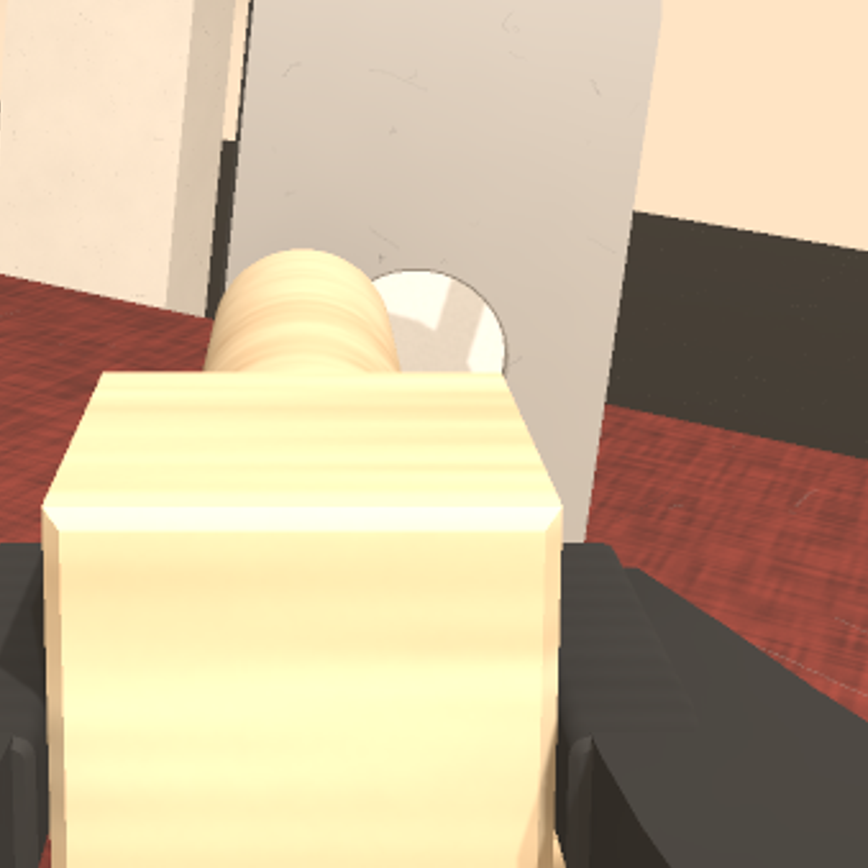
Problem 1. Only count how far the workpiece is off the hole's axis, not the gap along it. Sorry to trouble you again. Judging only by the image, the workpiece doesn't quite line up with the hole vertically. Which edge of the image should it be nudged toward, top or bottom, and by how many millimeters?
Bottom, 6 mm
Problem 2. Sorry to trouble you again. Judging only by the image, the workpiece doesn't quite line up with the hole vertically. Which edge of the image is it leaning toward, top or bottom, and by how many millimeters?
Top, 6 mm
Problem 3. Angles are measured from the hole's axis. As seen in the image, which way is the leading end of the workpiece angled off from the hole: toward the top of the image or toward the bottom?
bottom
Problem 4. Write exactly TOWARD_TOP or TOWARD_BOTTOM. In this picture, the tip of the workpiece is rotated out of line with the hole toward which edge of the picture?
TOWARD_BOTTOM
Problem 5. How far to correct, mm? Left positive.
-13 mm
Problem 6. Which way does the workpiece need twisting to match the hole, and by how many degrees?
Clockwise, 6°
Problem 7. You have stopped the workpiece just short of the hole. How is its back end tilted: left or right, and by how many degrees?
Right, 2°
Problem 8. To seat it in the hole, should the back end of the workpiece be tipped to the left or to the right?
left
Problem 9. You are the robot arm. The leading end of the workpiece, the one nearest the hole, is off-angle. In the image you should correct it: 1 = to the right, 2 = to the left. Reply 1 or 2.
1
